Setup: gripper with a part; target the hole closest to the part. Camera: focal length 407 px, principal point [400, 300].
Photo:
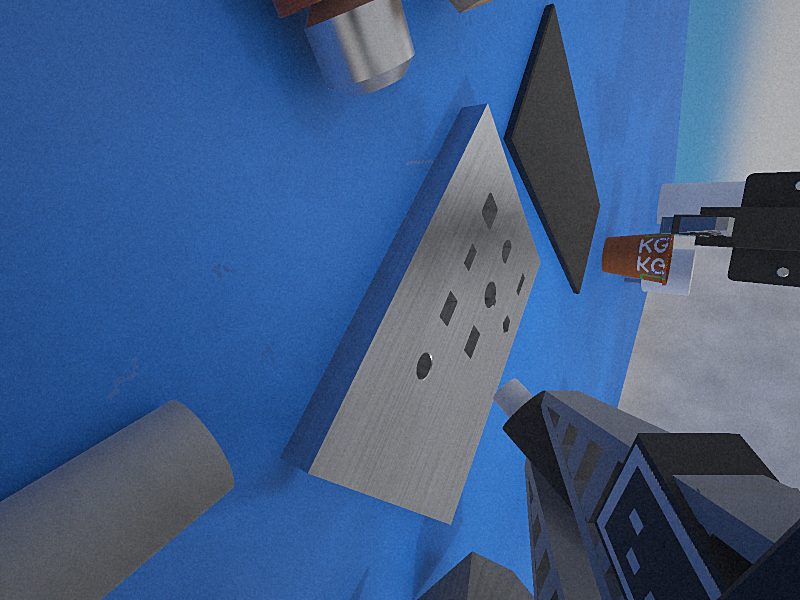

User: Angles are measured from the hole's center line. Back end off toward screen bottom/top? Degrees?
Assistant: Toward screen bottom, 33.0°
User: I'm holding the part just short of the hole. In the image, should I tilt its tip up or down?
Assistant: Down
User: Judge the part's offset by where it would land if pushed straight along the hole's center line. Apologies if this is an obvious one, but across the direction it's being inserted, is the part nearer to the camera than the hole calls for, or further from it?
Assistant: nearer
